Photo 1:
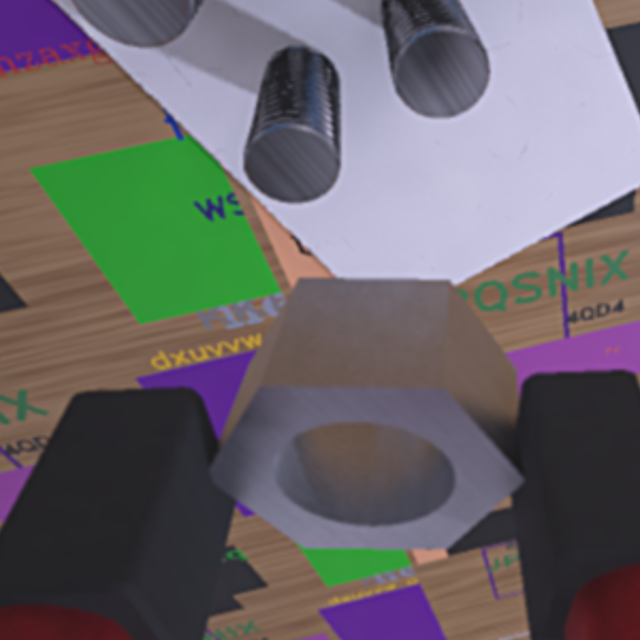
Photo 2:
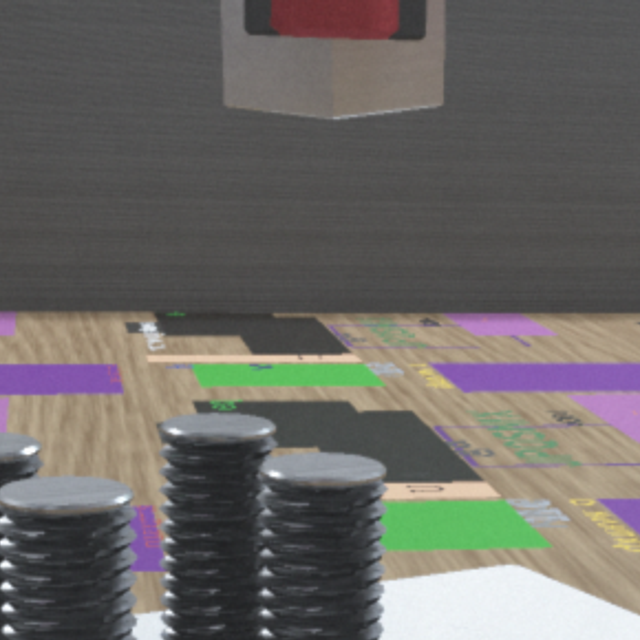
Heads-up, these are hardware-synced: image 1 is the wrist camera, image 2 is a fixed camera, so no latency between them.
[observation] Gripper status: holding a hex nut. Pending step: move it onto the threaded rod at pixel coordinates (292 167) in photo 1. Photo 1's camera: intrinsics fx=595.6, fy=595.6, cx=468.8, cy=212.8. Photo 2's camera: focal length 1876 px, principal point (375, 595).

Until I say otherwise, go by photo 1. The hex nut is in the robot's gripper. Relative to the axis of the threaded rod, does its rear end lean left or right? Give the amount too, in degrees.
left, 10°
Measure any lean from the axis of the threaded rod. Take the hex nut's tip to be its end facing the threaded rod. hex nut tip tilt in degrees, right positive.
10
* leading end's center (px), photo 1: (383, 364)
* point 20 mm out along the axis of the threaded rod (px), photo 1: (283, 242)
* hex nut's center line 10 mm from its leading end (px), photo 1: (370, 444)
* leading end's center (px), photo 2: (334, 93)
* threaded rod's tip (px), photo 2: (322, 465)
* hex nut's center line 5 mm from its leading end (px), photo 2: (334, 51)
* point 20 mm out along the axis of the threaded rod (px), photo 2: (325, 298)
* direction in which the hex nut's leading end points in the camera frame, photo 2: [0.00, 0.90, 0.44]
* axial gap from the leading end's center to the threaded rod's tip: 43.1 mm
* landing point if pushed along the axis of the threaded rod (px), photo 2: (328, 444)
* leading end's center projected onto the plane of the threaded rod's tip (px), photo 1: (368, 163)
